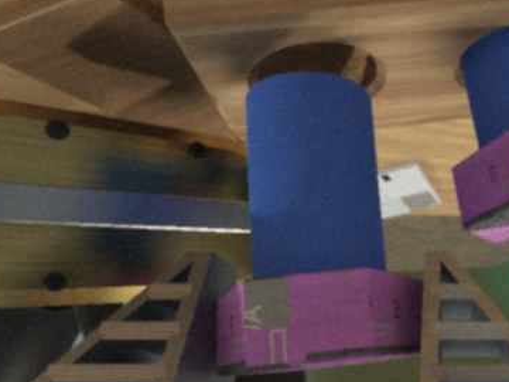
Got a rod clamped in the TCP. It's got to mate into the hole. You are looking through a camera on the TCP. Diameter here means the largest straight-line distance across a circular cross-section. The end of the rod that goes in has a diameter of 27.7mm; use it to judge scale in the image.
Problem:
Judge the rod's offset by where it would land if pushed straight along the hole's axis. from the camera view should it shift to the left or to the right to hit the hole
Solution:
to the right
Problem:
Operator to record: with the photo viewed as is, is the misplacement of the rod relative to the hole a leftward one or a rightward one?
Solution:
Leftward
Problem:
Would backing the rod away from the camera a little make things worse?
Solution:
No
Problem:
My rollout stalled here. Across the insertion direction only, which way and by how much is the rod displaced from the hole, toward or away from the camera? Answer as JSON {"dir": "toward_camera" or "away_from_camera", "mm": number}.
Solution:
{"dir": "toward_camera", "mm": 3.6}
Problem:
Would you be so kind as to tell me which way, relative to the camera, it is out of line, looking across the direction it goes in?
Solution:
Toward the camera
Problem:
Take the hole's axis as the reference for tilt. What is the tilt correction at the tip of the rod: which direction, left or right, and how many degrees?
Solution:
Left, 4.6°
